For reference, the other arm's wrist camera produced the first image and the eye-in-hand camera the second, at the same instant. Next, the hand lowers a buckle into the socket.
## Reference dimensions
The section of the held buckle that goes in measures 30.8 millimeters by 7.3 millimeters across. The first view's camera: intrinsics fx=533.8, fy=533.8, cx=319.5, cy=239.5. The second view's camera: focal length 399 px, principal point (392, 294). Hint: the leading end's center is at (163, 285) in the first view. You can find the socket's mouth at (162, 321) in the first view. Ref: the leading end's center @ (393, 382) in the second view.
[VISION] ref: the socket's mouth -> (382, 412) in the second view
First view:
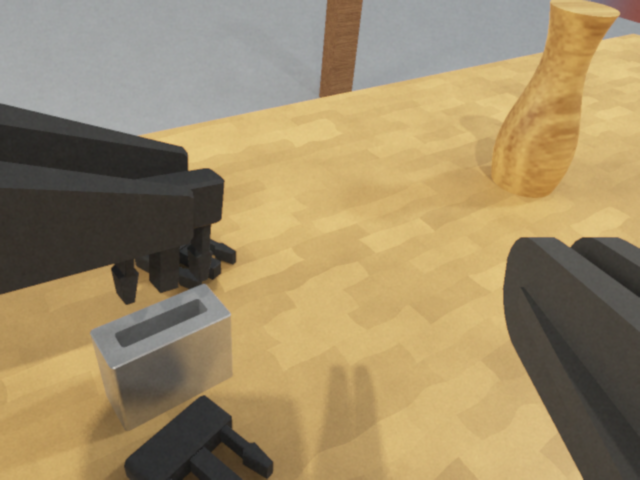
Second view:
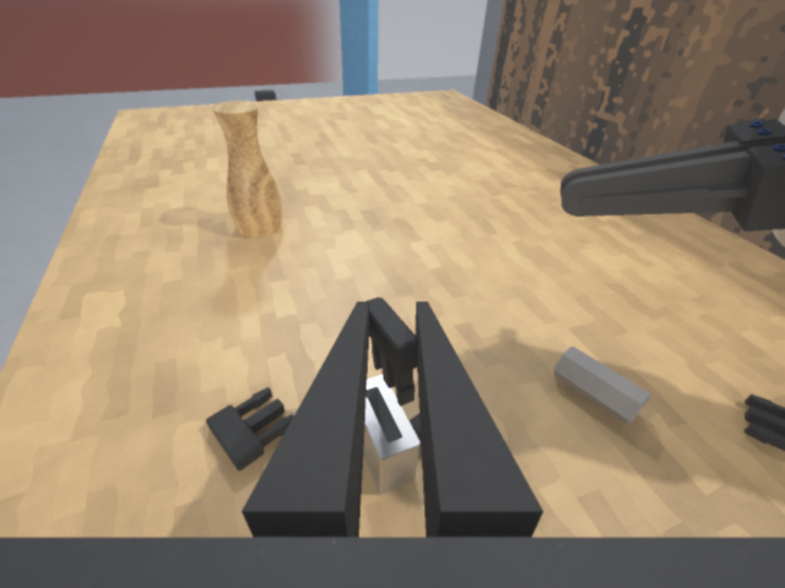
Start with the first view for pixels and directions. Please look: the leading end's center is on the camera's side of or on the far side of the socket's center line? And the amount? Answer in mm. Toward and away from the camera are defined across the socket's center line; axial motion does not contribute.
camera's side, 4.5 mm
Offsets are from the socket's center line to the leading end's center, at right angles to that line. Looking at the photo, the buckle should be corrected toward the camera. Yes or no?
No
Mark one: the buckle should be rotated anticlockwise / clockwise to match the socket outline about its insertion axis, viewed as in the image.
clockwise
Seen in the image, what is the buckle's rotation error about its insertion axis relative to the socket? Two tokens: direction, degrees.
anticlockwise 2.2
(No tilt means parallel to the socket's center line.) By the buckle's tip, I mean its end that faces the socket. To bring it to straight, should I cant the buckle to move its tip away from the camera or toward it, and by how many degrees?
Tip away from the camera, 5.0°
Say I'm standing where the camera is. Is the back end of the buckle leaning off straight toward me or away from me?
Away
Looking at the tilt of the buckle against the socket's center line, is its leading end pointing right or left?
left
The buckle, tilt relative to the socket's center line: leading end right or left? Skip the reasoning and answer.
left
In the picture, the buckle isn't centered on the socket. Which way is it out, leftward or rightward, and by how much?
Rightward, 1.9 mm
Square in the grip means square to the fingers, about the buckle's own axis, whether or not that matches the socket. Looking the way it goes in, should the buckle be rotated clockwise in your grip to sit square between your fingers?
Yes
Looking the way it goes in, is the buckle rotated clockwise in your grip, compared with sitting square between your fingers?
No
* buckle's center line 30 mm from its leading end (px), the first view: (165, 200)
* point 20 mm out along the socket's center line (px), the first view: (156, 278)
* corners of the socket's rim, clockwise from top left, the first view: (113, 333), (198, 297), (208, 310), (122, 348)
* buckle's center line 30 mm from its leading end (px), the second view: (388, 330)
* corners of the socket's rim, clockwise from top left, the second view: (363, 390), (377, 385), (403, 437), (388, 443)
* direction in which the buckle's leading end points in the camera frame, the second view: [0.06, 0.83, 0.55]
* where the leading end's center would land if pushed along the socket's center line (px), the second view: (391, 409)
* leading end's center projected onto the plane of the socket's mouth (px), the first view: (169, 330)
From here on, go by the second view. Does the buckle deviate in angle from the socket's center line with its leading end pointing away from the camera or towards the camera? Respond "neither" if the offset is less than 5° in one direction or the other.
towards
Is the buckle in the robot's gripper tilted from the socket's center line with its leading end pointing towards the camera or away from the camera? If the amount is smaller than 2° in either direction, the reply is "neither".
towards
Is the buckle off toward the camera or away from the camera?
away from the camera
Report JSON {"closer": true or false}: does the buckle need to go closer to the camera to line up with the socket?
{"closer": true}
